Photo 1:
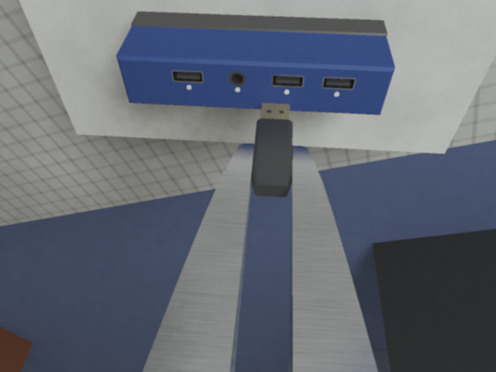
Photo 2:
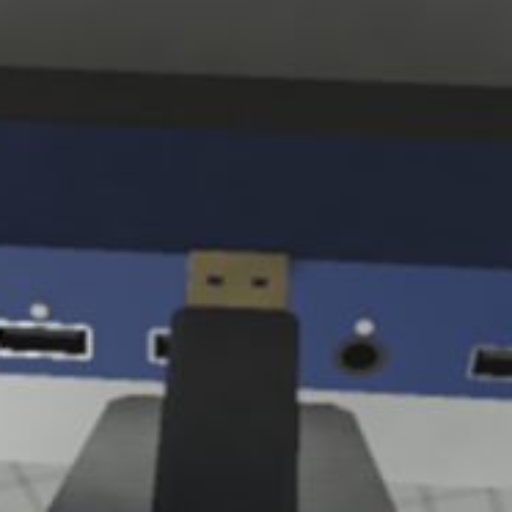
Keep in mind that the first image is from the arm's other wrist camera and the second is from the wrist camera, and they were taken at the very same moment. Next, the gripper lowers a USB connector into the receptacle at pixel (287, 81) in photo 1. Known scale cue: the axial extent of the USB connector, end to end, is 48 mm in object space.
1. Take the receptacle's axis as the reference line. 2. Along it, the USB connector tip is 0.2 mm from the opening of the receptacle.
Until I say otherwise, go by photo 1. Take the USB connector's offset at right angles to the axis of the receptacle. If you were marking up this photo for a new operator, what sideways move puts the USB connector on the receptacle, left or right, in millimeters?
Right, 4.7 mm

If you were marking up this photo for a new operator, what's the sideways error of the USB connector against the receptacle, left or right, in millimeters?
Left, 4.7 mm

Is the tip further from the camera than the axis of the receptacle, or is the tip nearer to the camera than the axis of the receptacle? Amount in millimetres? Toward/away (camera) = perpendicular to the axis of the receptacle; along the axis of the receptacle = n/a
Further, 13.6 mm
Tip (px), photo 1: (275, 107)
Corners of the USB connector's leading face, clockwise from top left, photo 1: (261, 102), (289, 103), (288, 112), (261, 111)
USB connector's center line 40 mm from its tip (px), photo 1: (271, 175)
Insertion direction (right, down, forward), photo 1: [0.08, -0.76, 0.65]
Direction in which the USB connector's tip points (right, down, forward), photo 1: [0.08, -0.76, 0.65]
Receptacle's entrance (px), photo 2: (199, 348)
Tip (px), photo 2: (238, 266)
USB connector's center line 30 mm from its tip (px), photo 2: (228, 439)
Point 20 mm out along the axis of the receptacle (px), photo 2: (191, 457)
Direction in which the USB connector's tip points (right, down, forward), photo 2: [0.08, -0.76, 0.65]
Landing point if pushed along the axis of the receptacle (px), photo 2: (238, 265)
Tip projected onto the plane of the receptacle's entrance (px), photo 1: (275, 107)
